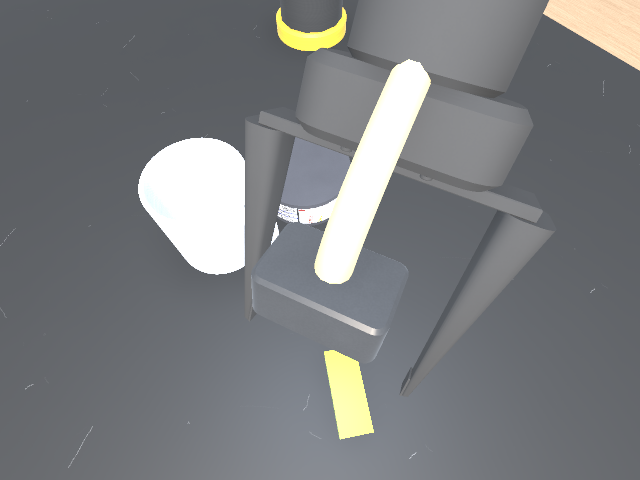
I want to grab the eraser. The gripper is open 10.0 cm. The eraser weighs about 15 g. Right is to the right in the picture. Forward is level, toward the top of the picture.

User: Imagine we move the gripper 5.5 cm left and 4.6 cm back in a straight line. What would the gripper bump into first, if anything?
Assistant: Nothing
